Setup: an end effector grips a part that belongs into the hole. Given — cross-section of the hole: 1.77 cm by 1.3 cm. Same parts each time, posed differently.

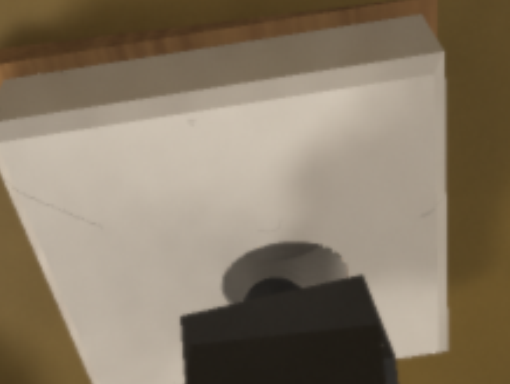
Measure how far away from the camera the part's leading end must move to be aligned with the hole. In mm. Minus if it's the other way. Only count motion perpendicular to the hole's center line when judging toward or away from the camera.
-0.3

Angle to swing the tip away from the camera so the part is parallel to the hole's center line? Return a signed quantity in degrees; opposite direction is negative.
-1
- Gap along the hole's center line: 1.5 mm

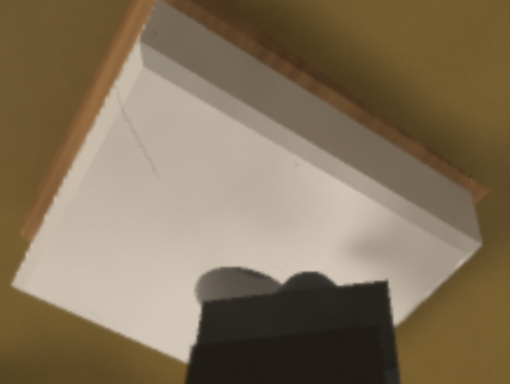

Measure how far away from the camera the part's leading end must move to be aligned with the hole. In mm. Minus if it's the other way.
12.7

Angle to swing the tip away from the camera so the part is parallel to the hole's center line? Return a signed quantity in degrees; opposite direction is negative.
-4
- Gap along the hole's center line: 8.6 mm

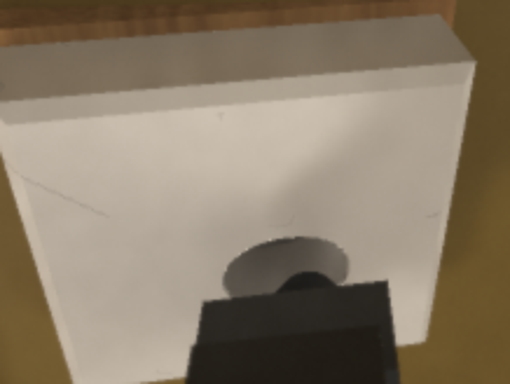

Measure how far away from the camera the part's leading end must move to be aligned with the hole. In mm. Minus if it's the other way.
-1.4

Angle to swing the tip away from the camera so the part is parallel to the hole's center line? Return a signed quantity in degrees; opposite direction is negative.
-7
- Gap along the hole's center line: 1.5 mm

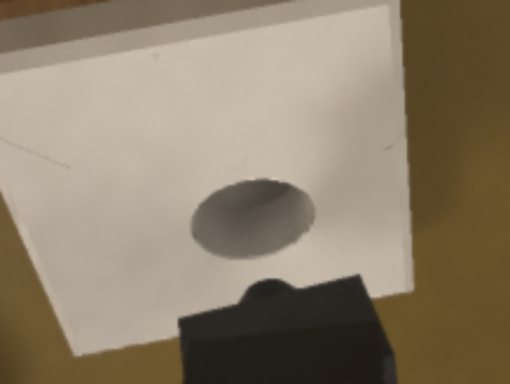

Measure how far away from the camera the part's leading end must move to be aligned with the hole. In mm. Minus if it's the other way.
-6.0

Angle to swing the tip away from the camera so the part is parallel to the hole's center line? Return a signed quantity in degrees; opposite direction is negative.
0
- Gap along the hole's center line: 9.5 mm

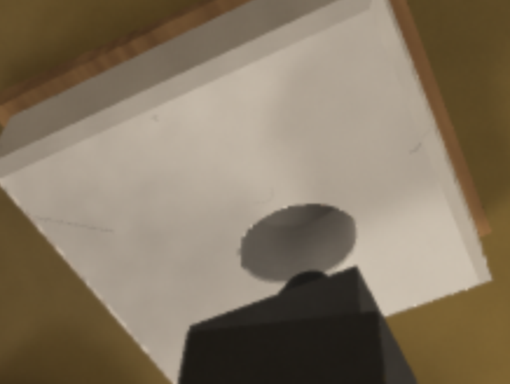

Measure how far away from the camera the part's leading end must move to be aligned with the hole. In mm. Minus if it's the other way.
-2.4

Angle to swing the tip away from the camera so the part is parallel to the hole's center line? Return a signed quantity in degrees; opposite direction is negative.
-2
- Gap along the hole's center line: 5.9 mm

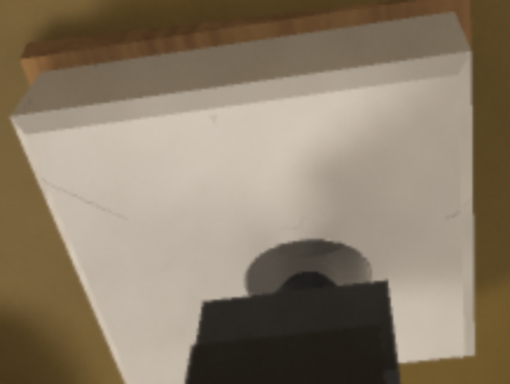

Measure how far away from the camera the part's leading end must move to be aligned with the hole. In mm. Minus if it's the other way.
0.0

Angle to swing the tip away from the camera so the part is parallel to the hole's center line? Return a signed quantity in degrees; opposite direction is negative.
0
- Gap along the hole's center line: 1.3 mm

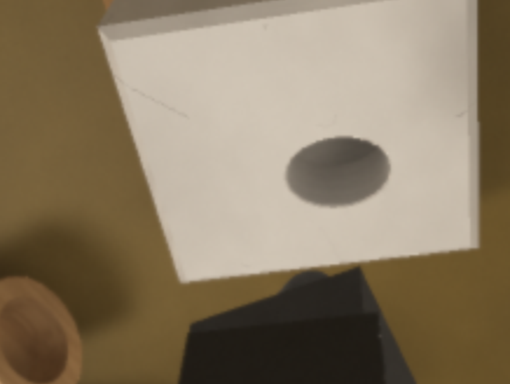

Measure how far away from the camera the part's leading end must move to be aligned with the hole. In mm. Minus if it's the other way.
-1.1

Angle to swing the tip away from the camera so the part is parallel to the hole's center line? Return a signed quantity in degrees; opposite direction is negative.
0
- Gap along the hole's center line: 28.7 mm

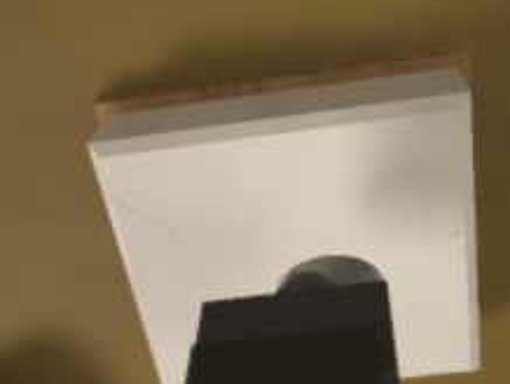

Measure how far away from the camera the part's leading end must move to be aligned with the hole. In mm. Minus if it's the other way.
9.2

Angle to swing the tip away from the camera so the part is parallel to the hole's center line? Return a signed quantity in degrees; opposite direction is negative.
8
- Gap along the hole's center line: 13.7 mm
